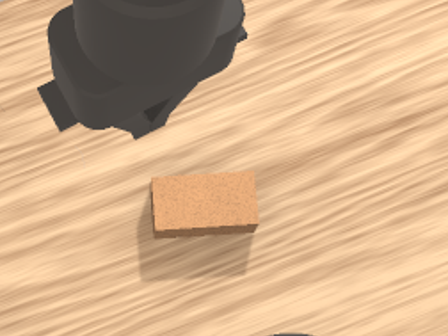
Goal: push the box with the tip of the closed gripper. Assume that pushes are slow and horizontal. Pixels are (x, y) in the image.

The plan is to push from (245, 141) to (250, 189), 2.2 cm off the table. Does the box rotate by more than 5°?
Yes
